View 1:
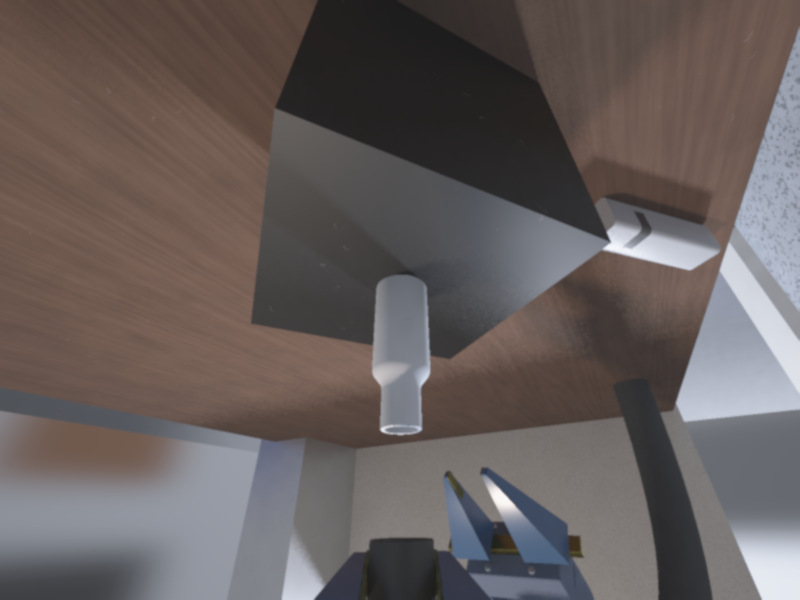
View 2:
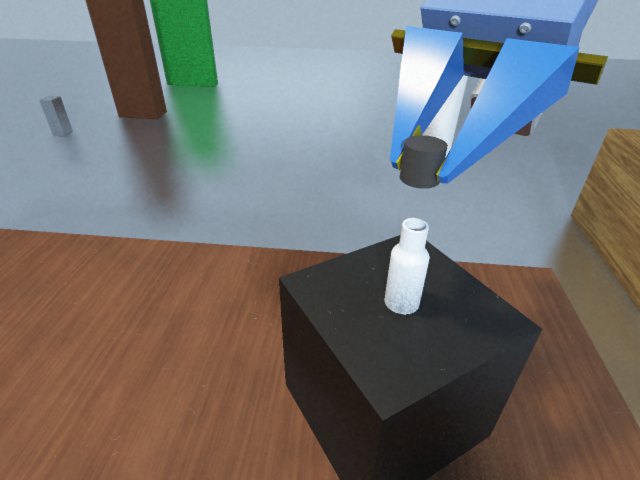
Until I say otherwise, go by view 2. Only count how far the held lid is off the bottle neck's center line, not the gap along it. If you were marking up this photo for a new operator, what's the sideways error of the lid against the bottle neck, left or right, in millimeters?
Left, 2.0 mm
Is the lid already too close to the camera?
Yes
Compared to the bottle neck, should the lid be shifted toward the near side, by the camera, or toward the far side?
Toward the far side, 6.0 mm.
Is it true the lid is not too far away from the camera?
Yes
